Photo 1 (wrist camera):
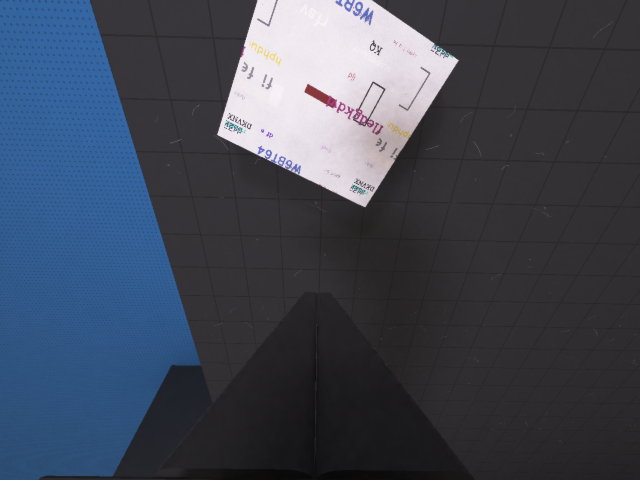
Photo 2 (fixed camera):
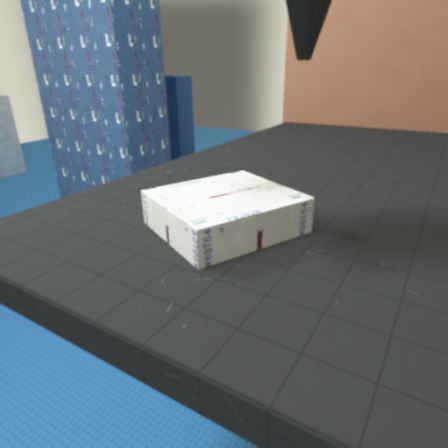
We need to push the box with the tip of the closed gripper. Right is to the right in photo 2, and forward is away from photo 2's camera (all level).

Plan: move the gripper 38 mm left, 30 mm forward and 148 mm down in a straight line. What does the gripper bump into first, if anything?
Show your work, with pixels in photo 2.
Path of the gripper's tip: [303, 60] to [242, 242]
Height above the table: 137 mm to -11 mm
After 112 mm, a finger hits the box at [256, 203].
Answer: The box
